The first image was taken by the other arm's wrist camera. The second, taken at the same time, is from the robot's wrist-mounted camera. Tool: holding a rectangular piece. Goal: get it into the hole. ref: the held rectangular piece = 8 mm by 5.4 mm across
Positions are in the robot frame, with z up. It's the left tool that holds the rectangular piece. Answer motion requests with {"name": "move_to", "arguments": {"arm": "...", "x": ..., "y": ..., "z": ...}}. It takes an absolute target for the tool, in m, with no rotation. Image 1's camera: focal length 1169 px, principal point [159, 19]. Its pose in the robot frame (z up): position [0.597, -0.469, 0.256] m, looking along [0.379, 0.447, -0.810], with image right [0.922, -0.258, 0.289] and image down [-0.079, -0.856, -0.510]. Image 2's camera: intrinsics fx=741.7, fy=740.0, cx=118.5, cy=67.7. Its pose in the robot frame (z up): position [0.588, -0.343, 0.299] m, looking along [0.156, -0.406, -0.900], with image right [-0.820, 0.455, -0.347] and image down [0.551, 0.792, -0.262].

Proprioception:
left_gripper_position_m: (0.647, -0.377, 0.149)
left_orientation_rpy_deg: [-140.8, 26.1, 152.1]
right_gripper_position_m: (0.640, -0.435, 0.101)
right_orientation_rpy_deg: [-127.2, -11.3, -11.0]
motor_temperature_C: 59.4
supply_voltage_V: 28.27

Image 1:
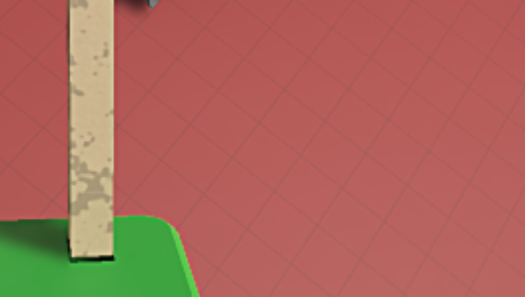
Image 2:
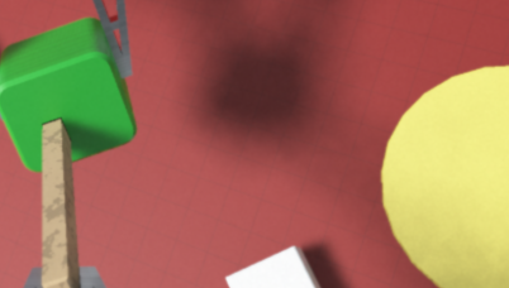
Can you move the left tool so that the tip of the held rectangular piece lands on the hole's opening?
{"name": "move_to", "arguments": {"arm": "left", "x": 0.647, "y": -0.377, "z": 0.149}}
